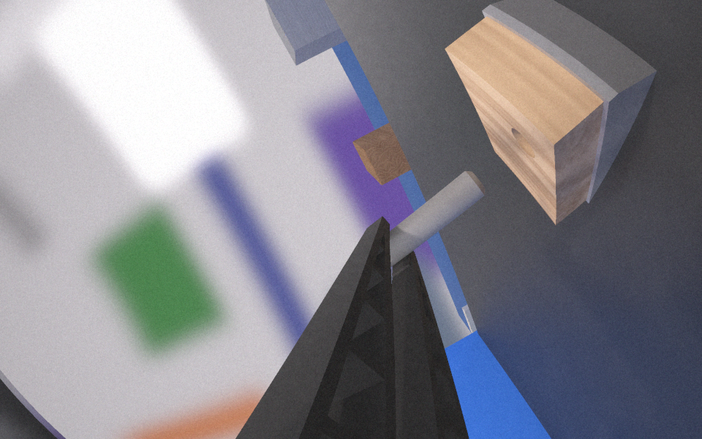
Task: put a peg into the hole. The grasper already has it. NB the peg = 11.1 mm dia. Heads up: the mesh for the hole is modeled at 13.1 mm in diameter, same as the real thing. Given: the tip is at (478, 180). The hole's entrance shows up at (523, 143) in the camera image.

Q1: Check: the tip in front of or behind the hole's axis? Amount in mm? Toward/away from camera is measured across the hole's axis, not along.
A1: behind, 0.3 mm
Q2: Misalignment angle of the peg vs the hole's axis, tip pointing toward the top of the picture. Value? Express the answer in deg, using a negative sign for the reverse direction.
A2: 1
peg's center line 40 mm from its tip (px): (393, 247)
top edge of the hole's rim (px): (511, 128)
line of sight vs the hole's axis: 77°
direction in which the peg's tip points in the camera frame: [0.73, -0.60, -0.33]
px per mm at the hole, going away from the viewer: 0.6
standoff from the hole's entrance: 21.3 mm
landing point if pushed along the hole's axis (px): (523, 143)
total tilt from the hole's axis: 1°
